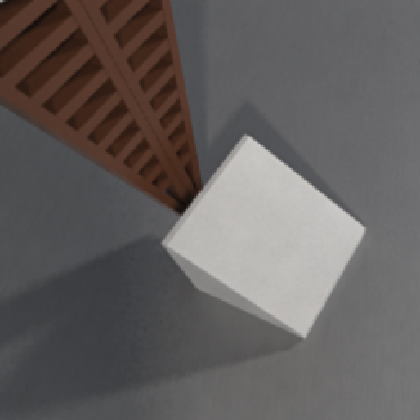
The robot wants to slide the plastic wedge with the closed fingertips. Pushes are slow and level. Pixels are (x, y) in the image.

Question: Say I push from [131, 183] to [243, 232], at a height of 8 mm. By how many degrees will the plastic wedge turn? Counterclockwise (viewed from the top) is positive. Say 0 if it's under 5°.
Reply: 0
